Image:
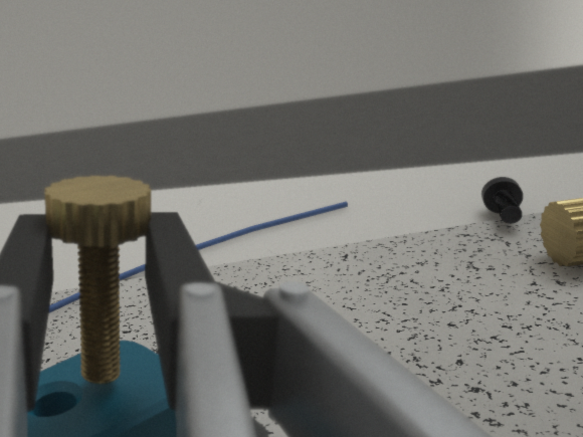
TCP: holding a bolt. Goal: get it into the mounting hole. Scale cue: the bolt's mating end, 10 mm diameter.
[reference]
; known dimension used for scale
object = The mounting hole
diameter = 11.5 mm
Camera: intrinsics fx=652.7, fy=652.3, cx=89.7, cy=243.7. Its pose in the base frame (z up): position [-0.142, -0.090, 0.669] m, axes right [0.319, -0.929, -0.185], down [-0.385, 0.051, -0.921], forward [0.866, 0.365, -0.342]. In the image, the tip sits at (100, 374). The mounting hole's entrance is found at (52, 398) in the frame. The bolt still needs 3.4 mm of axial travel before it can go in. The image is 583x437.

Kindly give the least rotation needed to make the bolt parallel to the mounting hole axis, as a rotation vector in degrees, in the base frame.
[-9, -3, 0]
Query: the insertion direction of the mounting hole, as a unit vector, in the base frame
[0.00, 0.00, -1.00]
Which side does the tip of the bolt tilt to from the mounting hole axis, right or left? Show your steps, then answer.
Tip at (100, 374)
30 mm back along its center line: (98, 263)
If it were straight, that would be at (77, 265)
The difference has a component of 20.8 px right
At about 4.26 px/mm, that's 20.8 / 4.26 = 4.9 mm
Its top leans asin(4.9 / 30) = 9° that way, so its tip points left
Answer: left
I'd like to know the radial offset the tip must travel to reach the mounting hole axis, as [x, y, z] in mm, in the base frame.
[-6.0, 11.5, 0.0]
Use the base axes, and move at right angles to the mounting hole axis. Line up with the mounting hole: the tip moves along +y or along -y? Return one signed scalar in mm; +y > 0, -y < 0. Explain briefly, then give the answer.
Move right ≈ -13.0 mm, along [0.45, -0.89, 0.00]
Move to the far side ≈ -0.2 mm, along [0.89, 0.45, 0.00]
y: -13.0 × -0.89 + -0.2 × 0.45 = 11.5 mm
Answer: 11.5
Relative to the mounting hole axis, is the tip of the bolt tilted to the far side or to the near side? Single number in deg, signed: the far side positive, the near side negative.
2
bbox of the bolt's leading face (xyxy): [81, 364, 119, 384]
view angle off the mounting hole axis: 58°
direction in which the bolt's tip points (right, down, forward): [0.02, 0.93, 0.35]
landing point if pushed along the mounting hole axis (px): (103, 385)
